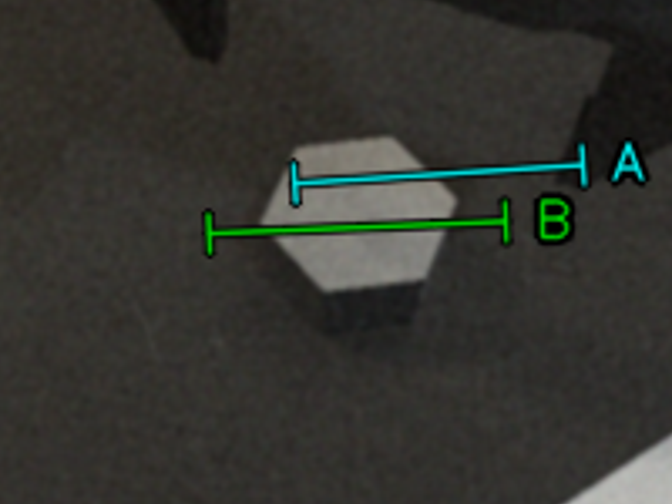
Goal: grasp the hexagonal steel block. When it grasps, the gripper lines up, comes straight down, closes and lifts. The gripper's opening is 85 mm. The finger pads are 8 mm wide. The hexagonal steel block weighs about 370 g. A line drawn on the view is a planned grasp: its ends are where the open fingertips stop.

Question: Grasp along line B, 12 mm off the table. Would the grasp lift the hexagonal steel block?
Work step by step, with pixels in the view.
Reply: Open fingertips: [209, 233] and [505, 221]
Way in: clear.
The fingers overlap it by 12 mm from their tips.
Width at the pads: 52 mm
Once gripped, the pads press on it about 10° from head-on.
Weight: about 370 g
Center of mass: [356, 236], 3 mm horizontally from the middle of where it's gripped
The pads can hold that.
Answer: Yes
